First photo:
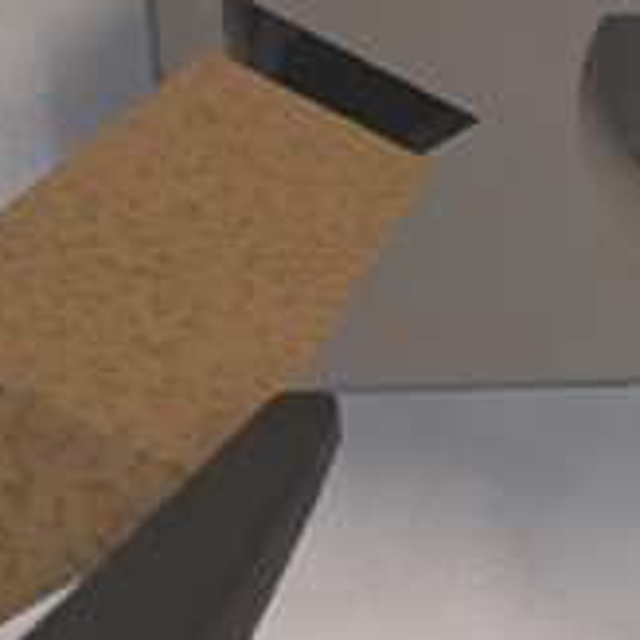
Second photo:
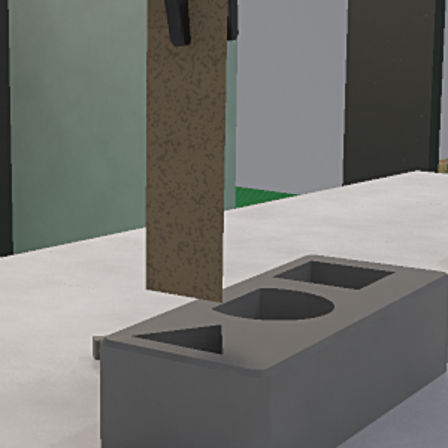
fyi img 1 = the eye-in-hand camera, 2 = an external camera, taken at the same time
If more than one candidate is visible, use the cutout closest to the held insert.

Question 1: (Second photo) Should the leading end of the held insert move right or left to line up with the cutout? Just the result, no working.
left
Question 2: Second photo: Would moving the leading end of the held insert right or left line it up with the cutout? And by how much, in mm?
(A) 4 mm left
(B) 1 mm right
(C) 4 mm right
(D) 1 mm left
D
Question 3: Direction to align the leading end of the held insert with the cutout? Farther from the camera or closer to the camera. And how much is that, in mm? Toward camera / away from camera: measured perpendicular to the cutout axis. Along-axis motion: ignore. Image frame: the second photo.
0 mm
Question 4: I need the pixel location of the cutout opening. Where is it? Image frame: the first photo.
(315, 123)
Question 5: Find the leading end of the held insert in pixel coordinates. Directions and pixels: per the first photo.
(291, 167)
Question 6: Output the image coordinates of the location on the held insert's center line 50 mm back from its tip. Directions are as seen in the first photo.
(162, 315)
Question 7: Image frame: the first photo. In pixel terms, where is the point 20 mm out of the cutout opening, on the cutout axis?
(274, 167)
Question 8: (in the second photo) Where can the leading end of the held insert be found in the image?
(196, 291)
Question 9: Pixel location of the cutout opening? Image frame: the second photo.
(190, 338)
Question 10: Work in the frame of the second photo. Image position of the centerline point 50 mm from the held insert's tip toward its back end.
(198, 128)
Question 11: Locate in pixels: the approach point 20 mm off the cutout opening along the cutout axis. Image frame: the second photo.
(191, 274)
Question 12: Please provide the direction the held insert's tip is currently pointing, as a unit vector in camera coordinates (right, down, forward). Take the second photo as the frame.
[0.03, 0.98, 0.17]
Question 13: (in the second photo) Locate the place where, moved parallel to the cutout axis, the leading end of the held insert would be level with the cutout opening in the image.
(195, 338)
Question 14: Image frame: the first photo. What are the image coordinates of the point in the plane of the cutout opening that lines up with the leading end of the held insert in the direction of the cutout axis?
(321, 134)
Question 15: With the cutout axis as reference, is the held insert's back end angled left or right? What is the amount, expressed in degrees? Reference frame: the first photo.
0 deg
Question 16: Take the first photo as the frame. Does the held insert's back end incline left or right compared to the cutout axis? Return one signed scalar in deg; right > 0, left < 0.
0
